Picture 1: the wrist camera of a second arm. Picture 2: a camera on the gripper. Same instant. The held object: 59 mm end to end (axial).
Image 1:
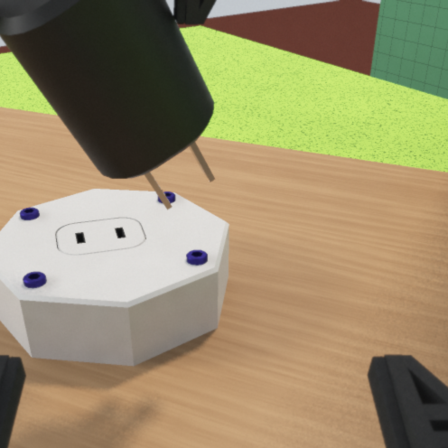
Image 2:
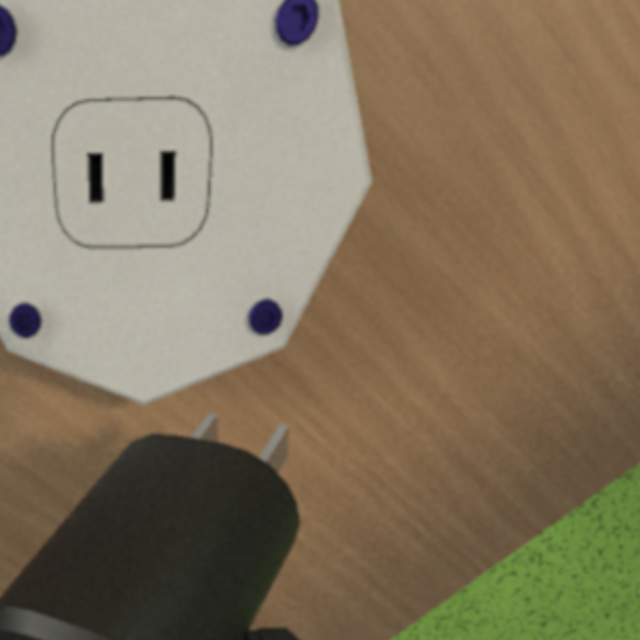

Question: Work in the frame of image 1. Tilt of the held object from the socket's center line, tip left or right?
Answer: Right
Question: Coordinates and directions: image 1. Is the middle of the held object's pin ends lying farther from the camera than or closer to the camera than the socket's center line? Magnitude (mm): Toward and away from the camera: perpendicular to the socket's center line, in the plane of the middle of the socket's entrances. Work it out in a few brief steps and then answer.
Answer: Tip at [187, 188], socket at [100, 235]
Gap along the axis ≈ 28.3 mm
Pushed straight in, it lands at [189, 283]
Its miss has a component of 54.1 px closer to the camera
Scale that way ≈ 1.65 px/mm
Offset = 54.1 / 1.65 = 32.8 mm
Answer: 32.8 mm closer
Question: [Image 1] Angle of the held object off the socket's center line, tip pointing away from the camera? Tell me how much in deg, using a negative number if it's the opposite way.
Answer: 18
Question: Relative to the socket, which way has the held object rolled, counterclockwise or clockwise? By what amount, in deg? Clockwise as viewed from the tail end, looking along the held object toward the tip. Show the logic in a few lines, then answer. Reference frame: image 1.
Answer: Across its tip, its midline runs from [163, 204] to [211, 173]
Matched to the socket, that would run from [163, 202] to [212, 174]
So it's rolled about 5° counterclockwise
Answer: 5° counterclockwise
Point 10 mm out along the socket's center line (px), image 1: [96, 206]
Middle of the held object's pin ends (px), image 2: [248, 433]
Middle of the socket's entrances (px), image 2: [131, 177]
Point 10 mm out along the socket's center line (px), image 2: [130, 182]
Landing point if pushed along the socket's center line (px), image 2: [233, 379]
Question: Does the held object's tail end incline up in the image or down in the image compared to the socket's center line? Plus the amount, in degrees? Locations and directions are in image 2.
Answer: 13° down
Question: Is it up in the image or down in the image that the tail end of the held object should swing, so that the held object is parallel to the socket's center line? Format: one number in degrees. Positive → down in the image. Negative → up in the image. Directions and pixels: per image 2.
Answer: -13
